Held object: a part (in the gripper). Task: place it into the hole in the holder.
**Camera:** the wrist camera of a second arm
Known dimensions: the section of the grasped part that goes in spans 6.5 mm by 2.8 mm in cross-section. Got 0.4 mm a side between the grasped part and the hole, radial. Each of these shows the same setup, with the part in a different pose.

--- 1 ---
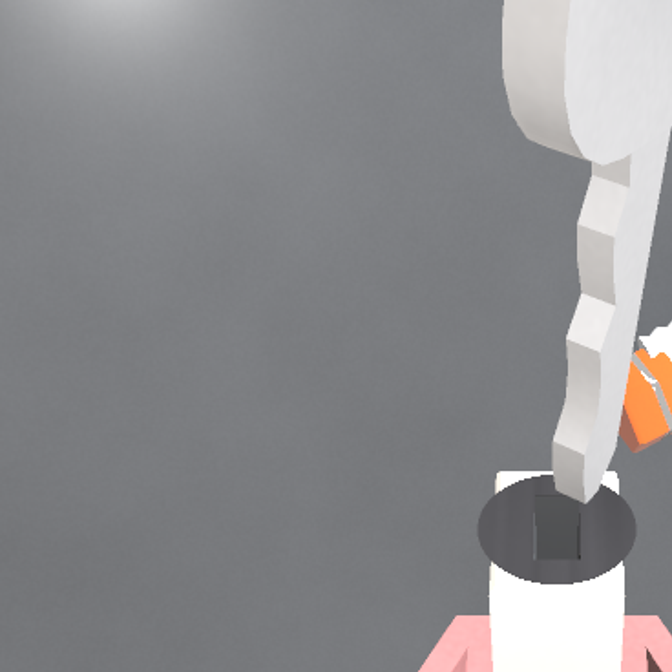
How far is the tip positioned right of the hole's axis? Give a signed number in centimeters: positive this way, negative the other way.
+0.2
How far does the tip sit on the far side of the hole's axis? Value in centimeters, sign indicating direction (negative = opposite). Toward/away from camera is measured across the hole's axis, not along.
+0.3
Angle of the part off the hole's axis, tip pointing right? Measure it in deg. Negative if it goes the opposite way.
-6
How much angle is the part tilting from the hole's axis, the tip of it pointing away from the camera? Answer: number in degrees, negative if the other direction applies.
-2
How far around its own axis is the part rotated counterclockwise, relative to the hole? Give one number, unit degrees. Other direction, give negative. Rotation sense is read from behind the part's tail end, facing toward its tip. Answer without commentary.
-30
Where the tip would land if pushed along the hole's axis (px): [576, 498]
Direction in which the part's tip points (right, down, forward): [-0.11, 0.79, 0.60]

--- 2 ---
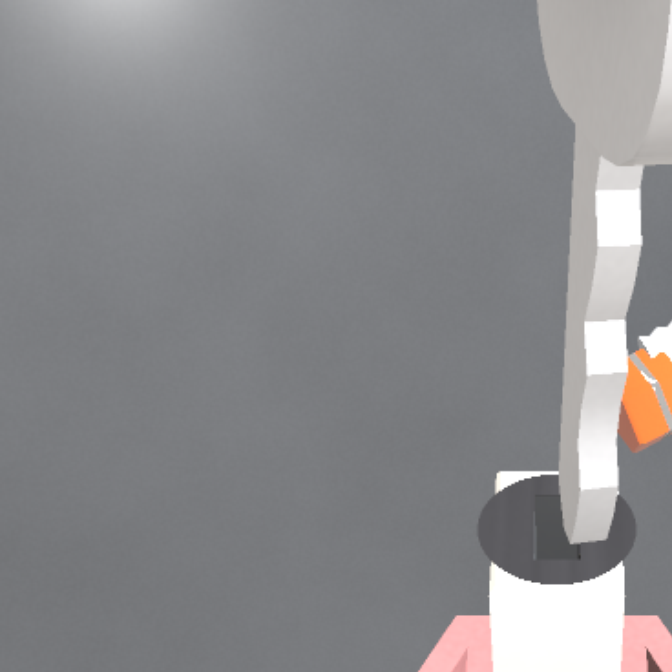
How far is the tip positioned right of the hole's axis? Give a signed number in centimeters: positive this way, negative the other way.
+0.2
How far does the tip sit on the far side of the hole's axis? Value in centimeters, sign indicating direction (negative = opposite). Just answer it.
-0.4
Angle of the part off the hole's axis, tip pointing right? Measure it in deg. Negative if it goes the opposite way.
-2
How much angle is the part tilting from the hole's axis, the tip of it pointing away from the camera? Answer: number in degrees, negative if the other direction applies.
-7
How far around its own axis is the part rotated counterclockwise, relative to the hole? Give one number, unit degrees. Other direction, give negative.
+13
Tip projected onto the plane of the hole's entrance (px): [584, 559]
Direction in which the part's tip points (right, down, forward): [-0.04, 0.84, 0.54]

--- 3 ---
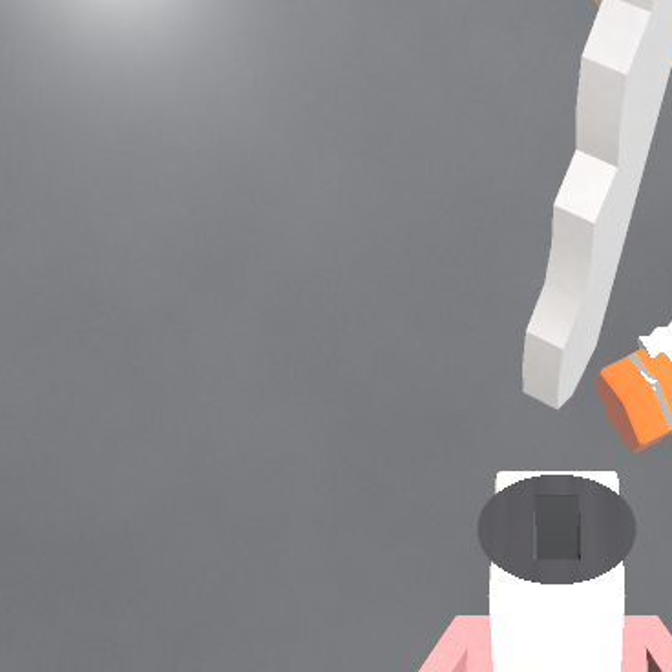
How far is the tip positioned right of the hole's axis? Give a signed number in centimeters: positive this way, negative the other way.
-0.1
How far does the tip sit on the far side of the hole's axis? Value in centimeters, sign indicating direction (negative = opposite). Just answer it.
-0.2
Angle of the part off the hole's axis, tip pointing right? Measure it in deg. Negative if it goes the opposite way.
-11
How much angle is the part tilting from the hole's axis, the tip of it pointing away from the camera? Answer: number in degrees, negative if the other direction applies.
+1
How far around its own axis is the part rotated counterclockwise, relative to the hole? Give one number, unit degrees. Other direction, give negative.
-29
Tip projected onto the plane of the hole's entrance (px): [548, 548]
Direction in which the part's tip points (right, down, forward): [-0.19, 0.75, 0.64]

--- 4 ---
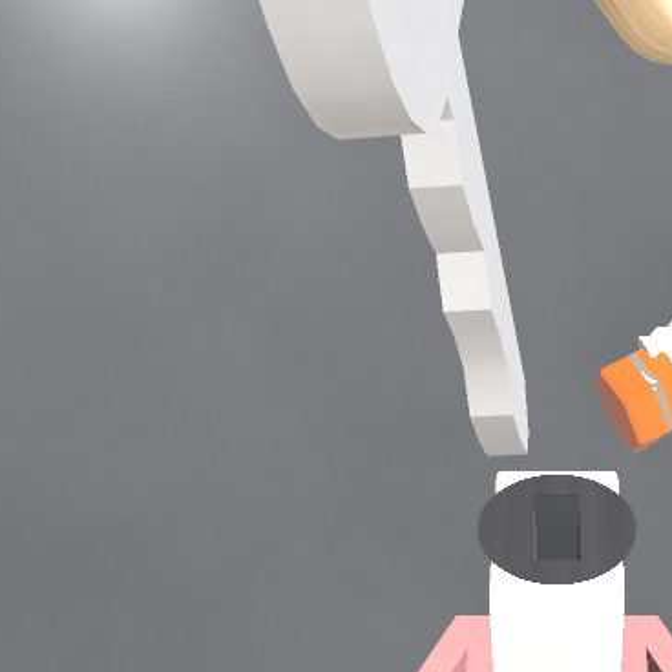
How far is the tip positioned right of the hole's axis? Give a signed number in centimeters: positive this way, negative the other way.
-0.3
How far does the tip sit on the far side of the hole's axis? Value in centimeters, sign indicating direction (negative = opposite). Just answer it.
-0.4
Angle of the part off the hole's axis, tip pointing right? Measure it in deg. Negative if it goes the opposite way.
+7
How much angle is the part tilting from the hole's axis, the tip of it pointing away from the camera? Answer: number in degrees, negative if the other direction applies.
+10
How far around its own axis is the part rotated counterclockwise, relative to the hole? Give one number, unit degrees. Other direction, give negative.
-3
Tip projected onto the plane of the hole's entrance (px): [512, 563]
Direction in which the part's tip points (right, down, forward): [0.11, 0.64, 0.76]

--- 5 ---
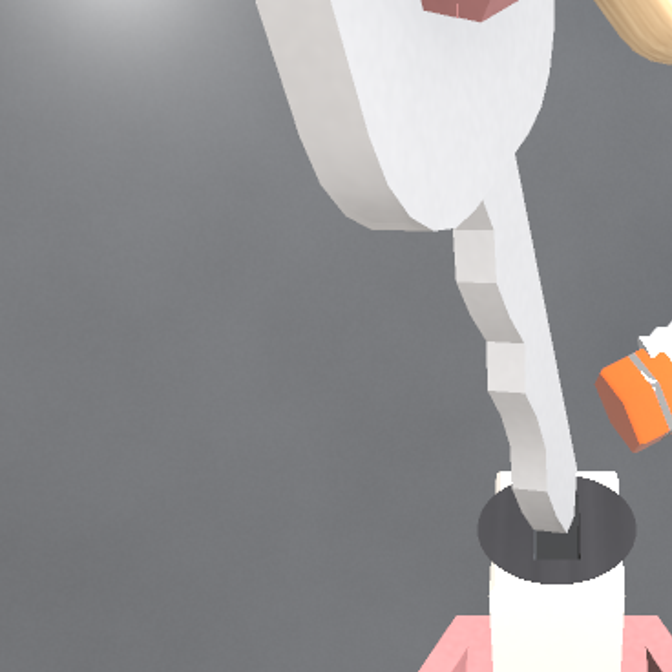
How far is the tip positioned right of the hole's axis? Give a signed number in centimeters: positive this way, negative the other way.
0.0
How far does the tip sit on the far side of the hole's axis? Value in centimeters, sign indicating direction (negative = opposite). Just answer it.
0.0
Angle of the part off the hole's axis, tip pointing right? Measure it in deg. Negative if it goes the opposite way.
+9
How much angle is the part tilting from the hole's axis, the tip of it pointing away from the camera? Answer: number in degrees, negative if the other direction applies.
0
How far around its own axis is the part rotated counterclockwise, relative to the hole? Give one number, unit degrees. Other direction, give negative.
-18
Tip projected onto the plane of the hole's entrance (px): [553, 526]
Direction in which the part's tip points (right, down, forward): [0.16, 0.76, 0.63]

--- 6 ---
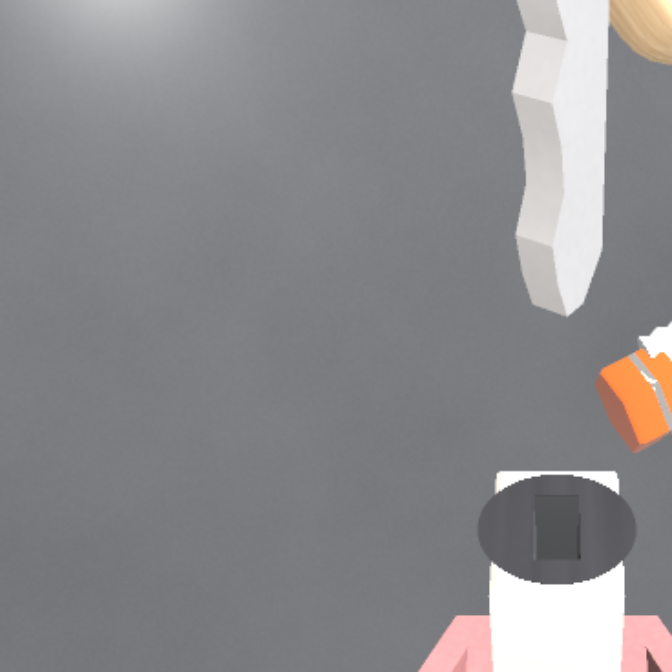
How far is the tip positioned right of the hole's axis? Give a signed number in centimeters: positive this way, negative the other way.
0.0
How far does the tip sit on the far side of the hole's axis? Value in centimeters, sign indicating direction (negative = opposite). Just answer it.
0.0
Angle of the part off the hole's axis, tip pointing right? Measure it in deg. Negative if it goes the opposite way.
0
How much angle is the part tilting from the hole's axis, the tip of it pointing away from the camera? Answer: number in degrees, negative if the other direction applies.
0
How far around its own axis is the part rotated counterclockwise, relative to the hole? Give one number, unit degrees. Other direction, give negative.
-33
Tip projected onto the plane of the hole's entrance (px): [557, 527]
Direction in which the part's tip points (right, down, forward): [0.00, 0.77, 0.63]

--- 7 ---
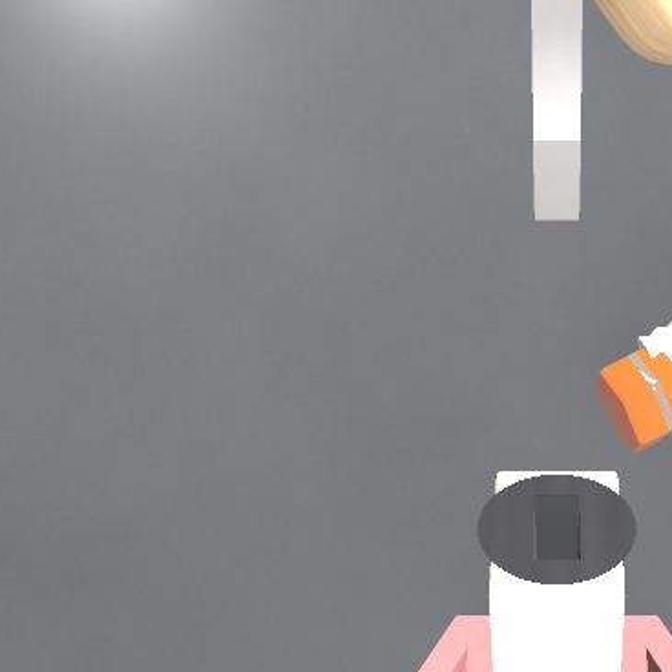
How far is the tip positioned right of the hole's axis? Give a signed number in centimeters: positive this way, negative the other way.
0.0
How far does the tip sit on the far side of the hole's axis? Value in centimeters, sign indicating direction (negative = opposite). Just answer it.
0.0
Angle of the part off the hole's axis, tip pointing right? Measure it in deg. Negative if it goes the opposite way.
0
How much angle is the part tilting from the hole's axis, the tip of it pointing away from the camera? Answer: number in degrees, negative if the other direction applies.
0
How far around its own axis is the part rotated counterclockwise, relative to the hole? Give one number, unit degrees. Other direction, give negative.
0
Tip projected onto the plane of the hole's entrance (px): [556, 526]
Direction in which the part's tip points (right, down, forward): [0.00, 0.77, 0.63]
